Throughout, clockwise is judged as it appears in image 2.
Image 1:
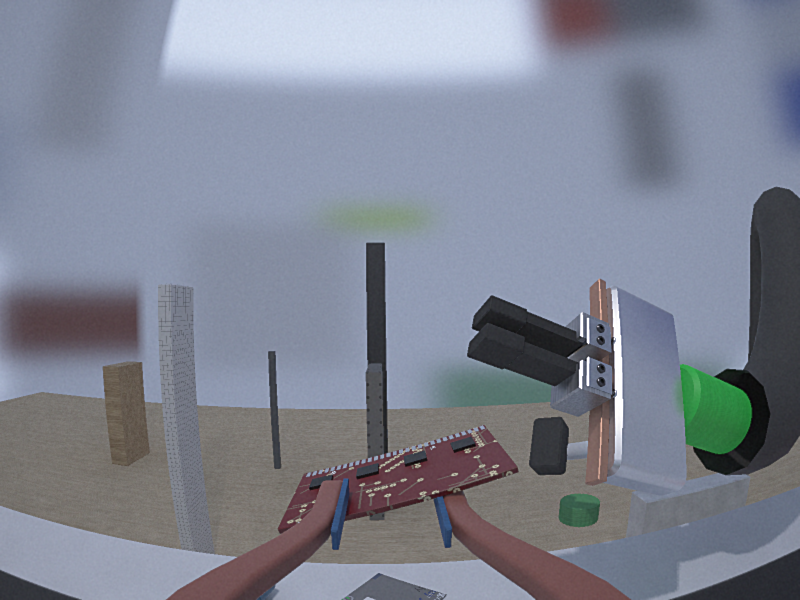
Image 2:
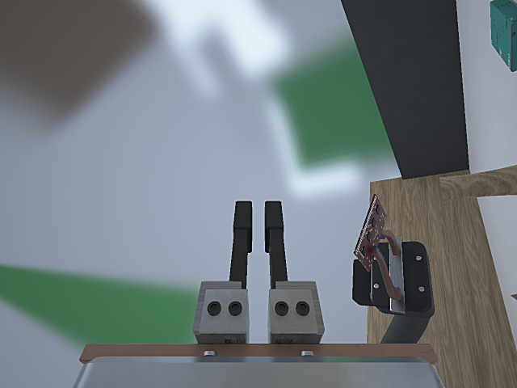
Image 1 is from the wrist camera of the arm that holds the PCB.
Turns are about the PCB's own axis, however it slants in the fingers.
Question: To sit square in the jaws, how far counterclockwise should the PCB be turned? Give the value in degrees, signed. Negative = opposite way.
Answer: 15.1
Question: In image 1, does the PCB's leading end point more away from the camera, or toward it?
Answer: away
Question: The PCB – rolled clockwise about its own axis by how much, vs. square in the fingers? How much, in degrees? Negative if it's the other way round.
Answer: 15.1
